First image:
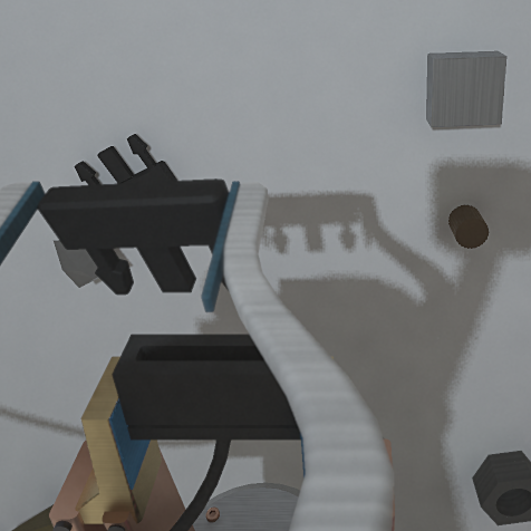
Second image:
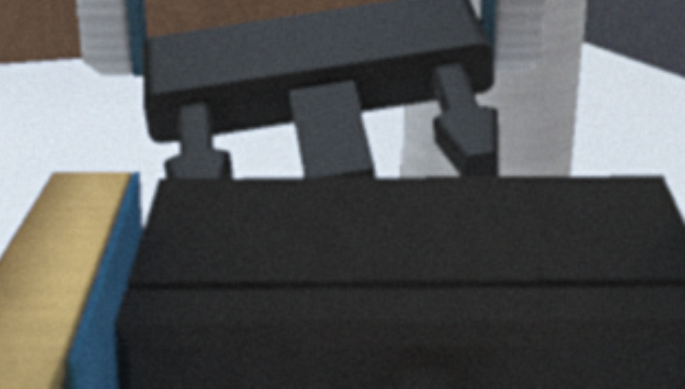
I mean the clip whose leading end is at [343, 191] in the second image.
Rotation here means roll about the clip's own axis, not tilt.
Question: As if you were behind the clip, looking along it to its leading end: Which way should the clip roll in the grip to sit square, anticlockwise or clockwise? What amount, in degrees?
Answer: Anticlockwise, 4.9 deg
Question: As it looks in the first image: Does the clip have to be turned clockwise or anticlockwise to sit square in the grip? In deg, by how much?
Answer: Anticlockwise, 4.9 deg
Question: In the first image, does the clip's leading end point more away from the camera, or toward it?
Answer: Away
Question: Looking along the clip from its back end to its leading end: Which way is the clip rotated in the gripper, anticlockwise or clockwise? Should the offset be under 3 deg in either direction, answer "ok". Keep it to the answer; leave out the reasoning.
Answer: Clockwise
